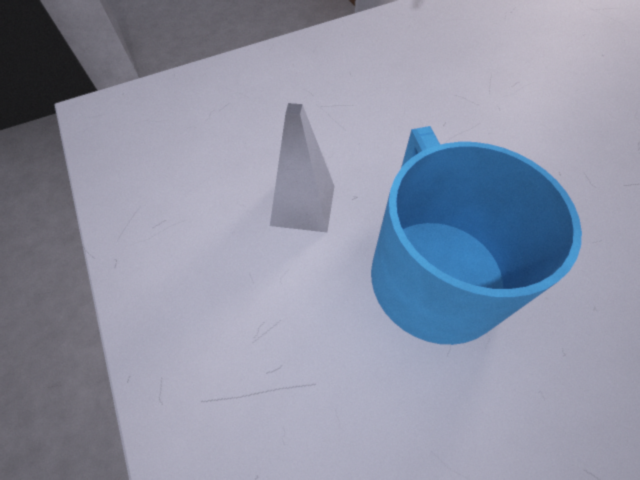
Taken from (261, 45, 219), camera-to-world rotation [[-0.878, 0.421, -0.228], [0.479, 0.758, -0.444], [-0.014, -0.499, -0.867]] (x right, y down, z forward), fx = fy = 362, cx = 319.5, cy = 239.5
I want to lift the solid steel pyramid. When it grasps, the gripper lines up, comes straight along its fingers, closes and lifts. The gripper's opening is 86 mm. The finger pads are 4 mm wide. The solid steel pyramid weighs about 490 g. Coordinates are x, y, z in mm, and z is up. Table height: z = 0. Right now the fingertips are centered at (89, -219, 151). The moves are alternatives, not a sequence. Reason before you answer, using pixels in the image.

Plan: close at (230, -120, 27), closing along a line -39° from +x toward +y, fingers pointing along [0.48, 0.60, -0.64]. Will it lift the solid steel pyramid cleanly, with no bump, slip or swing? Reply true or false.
Open fingertips: (187, 169) and (309, 185)
Their height above the table: 27 mm
Way in: a finger hits the solid steel pyramid at (320, 154).
Answer: false

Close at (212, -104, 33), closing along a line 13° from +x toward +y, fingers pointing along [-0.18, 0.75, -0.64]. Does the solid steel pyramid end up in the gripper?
Open fingertips: (227, 215) and (329, 145)
Their height above the table: 33 mm
Way in: clear.
The fingers overlap it by 15 mm from their tips.
They meet a corner or a slope.
That's too steep for friction to hold.
Answer: No

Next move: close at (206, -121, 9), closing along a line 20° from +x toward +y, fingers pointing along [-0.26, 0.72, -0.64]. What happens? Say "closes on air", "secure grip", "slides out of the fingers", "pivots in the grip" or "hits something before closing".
Open fingertips: (238, 216) and (320, 147)
Their height above the table: 9 mm
Way in: clear.
The fingers overlap it by 5 mm from their tips.
They meet a corner or a slope.
That's too steep for friction to hold.
Answer: slides out of the fingers

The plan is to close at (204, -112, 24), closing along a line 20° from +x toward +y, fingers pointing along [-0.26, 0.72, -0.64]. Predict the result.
Open fingertips: (242, 212) and (329, 140)
Their height above the table: 24 mm
Way in: clear.
The fingers overlap it by 10 mm from their tips.
They meet a corner or a slope.
That's too steep for friction to hold.
Answer: It slips out as the fingers close.

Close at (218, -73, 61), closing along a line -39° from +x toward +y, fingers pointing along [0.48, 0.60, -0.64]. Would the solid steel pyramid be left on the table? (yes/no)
Open fingertips: (216, 177) and (368, 197)
Their height above the table: 61 mm
Way in: clear.
The fingers overlap it by 44 mm from their tips.
Width at the pads: 6 mm
Once gripped, the pads press on it about 15° from head-on.
Weight: about 490 g
Center of mass: (301, 182)
The pads can hold that.
Answer: no
